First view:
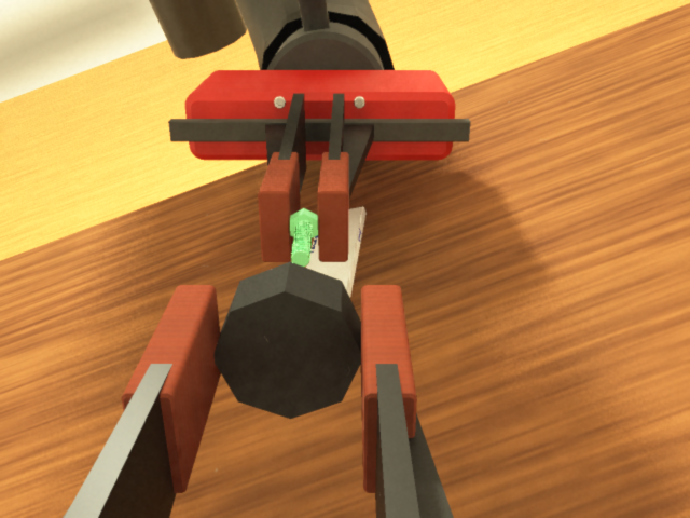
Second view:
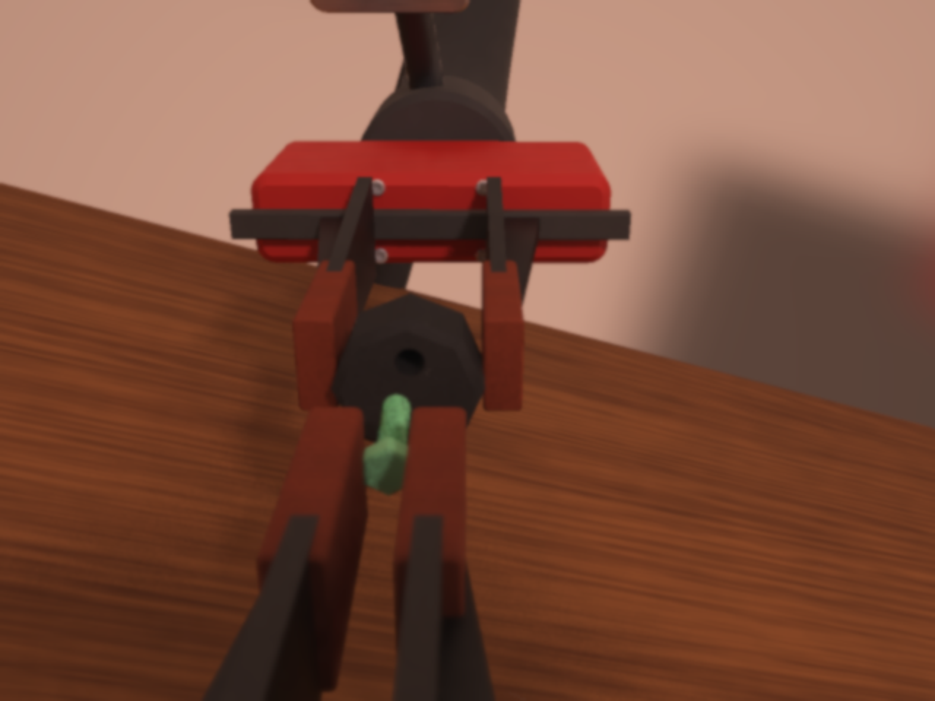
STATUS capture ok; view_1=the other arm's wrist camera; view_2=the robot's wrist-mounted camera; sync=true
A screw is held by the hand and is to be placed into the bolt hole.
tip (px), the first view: (300, 259)
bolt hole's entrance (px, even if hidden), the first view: (289, 293)
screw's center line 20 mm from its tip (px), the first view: (303, 227)
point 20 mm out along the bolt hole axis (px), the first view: (295, 257)
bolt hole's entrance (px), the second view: (409, 362)
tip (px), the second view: (396, 406)
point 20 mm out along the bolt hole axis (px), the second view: (402, 408)
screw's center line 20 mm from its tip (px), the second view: (389, 460)
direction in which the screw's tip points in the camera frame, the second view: [-0.02, -0.40, 0.92]
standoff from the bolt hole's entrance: 19.0 mm
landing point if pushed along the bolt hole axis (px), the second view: (403, 363)
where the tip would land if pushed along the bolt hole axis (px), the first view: (295, 294)

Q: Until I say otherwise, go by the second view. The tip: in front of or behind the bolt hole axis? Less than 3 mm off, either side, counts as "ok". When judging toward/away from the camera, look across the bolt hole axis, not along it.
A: ok

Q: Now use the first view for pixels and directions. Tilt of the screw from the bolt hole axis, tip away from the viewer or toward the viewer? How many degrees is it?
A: away, 0.8 degrees
